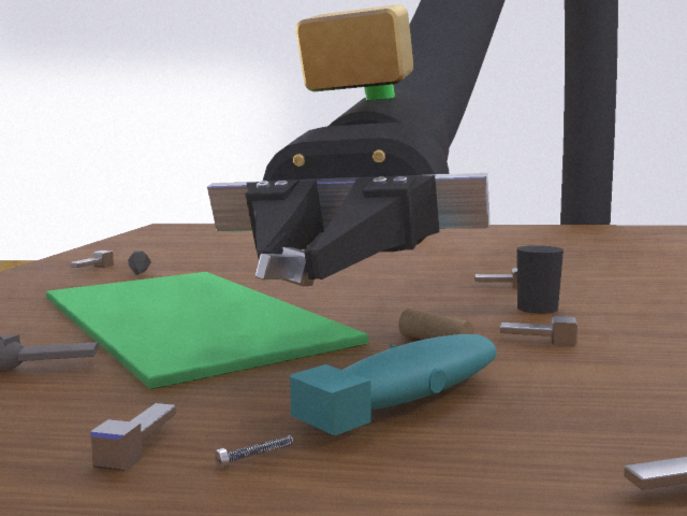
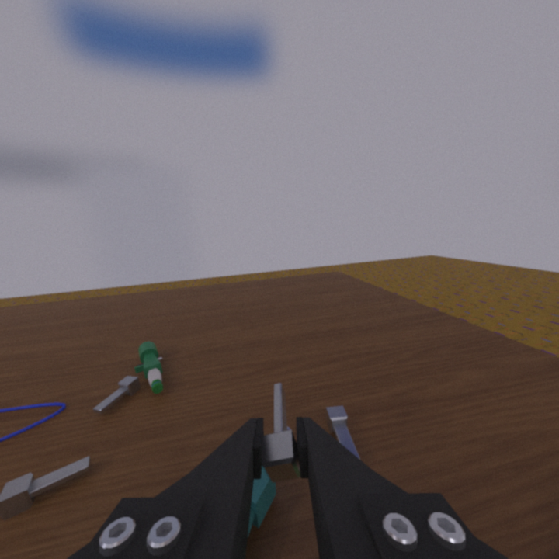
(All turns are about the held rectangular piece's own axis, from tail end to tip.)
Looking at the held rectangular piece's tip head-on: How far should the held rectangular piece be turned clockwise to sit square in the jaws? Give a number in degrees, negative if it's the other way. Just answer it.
-16
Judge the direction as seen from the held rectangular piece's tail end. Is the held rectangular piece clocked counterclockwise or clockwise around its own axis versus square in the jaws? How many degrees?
16 deg counterclockwise
